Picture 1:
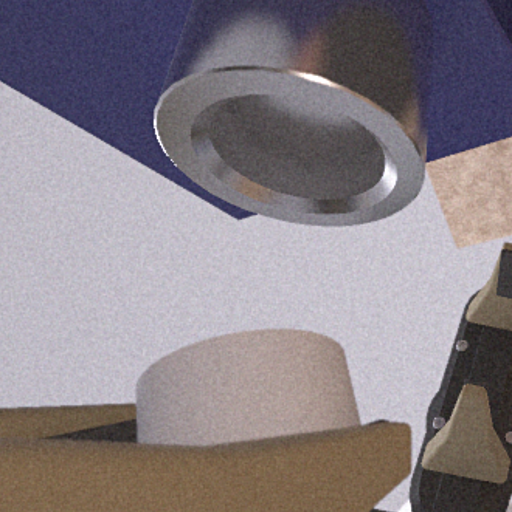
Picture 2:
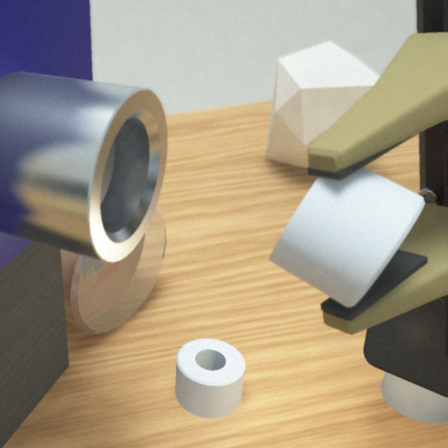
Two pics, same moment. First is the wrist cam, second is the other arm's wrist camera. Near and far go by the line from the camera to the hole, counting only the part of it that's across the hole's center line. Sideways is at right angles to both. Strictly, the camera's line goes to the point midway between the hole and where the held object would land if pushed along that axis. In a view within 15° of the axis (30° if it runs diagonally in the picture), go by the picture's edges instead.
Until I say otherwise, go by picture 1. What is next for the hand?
Tilt the held component's rear end 15.5° left and 10.4° away from the camera, pivoting on its leading end. Shift the held component 1.2 mm right. Then slide it straight in.
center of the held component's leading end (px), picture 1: [249, 376]
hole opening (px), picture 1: [300, 162]
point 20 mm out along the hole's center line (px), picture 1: [280, 268]
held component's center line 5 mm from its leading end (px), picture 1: [254, 409]
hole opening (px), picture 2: [132, 177]
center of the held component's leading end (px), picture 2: [302, 208]
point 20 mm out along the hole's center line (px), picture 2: [217, 195]
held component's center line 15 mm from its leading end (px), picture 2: [375, 248]
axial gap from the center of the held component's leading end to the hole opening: 37.1 mm
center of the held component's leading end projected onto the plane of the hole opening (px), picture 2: [134, 173]
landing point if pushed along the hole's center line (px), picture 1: [292, 159]
